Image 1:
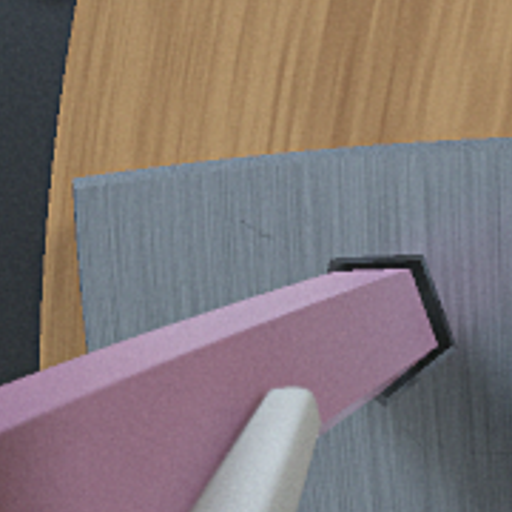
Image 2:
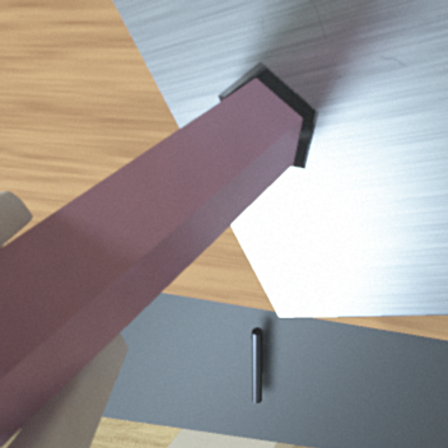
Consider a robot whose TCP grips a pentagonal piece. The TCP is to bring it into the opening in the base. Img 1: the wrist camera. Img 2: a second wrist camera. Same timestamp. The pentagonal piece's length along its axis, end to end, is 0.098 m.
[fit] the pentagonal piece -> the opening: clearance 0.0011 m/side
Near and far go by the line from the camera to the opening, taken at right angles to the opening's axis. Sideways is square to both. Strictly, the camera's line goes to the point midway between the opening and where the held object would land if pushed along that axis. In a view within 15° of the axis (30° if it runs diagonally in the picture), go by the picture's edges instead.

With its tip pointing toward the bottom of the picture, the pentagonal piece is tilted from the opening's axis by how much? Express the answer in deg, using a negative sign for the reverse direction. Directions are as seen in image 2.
0
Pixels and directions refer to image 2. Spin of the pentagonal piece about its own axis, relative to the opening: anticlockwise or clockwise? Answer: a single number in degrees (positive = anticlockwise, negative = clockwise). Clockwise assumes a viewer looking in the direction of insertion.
0
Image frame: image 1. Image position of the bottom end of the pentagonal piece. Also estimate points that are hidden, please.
(376, 324)
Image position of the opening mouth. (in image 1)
(380, 324)
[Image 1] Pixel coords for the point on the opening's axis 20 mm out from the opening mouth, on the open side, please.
(329, 349)
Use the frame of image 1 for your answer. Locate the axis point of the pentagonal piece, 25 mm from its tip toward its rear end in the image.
(311, 357)
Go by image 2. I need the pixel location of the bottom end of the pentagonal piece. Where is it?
(265, 124)
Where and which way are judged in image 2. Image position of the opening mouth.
(269, 121)
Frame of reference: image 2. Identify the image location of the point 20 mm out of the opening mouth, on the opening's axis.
(218, 163)
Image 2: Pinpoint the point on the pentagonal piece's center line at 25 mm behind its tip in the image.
(198, 177)
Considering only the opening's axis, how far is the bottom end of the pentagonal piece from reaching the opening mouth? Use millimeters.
1.4 mm
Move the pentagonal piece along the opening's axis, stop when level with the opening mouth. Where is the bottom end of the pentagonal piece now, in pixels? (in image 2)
(268, 121)
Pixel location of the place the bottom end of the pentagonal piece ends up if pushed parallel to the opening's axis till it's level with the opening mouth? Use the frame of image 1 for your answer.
(380, 323)
